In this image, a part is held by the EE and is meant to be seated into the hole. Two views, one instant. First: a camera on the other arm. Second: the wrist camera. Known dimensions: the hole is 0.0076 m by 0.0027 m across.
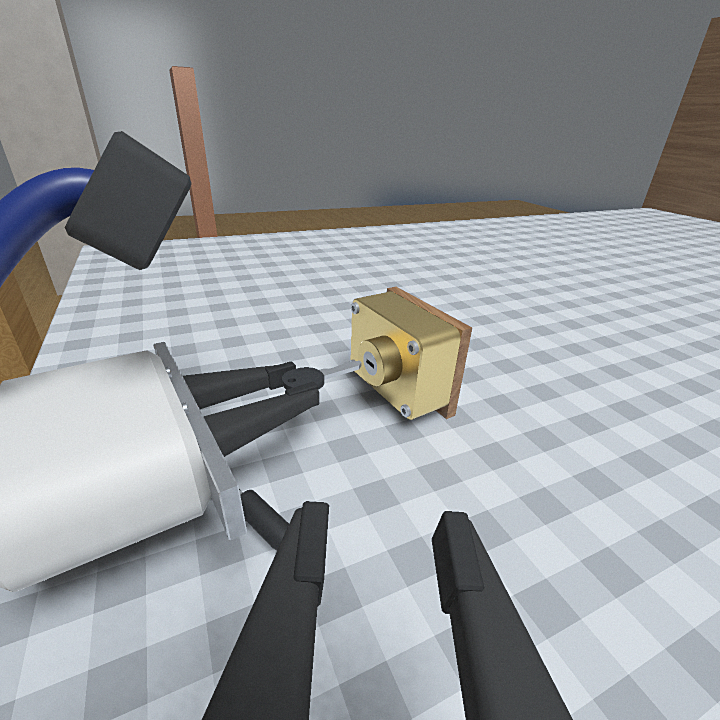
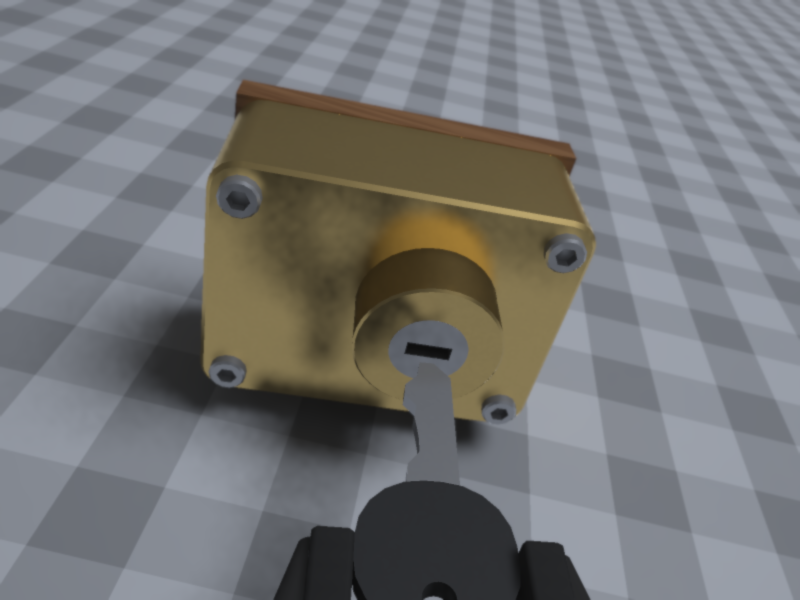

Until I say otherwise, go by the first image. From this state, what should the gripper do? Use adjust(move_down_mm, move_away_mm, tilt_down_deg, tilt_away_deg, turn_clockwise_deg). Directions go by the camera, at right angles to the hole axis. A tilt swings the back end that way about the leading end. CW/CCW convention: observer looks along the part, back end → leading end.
adjust(1.6, 0.0, 0, 0, 4)
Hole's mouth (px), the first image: (370, 363)
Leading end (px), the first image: (360, 363)
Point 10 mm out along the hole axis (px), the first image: (354, 368)
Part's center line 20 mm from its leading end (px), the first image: (326, 373)
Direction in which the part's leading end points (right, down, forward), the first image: [0.84, -0.25, 0.48]
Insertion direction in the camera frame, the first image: [0.84, -0.25, 0.48]
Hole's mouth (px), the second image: (428, 351)
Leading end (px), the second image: (425, 368)
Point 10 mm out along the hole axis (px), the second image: (430, 395)
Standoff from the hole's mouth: 6 mm
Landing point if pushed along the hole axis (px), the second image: (424, 344)
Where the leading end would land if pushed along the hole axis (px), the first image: (369, 360)
